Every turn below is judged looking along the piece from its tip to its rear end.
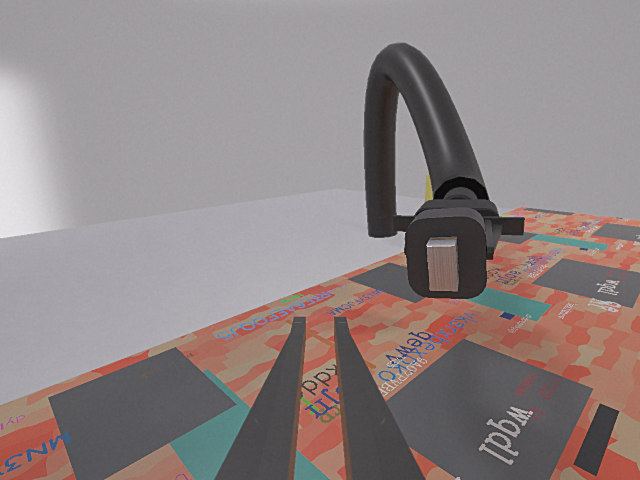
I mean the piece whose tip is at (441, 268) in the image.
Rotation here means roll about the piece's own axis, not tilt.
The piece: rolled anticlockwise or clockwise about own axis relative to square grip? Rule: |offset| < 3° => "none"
anticlockwise
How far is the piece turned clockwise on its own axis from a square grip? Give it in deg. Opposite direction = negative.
-5
